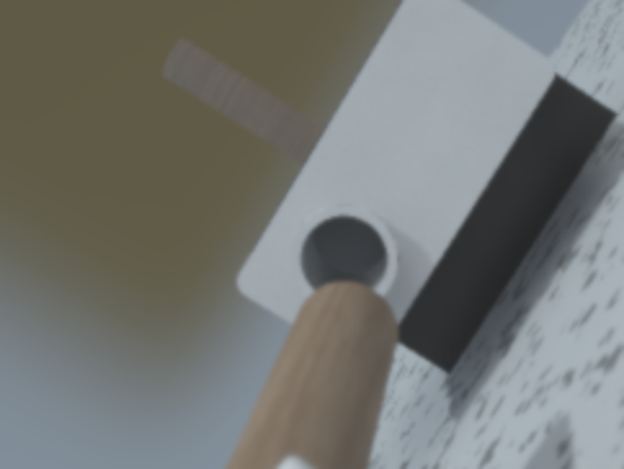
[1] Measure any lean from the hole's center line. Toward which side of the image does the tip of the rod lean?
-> Right

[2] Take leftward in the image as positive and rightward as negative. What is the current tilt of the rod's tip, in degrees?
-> -4°

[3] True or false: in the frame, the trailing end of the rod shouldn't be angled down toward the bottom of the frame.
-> True

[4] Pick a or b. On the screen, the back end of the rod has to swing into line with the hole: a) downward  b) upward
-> b

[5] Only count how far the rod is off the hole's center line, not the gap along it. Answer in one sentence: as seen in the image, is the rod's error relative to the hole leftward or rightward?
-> Its error is rightward.

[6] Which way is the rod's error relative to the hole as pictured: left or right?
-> Right
